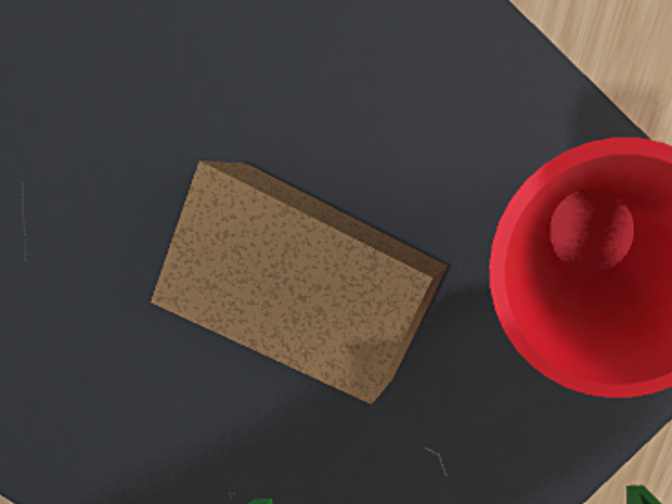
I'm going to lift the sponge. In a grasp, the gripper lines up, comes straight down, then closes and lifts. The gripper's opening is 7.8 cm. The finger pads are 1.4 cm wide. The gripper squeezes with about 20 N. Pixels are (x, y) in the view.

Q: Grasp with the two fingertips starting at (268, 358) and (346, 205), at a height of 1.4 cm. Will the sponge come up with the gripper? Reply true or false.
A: true
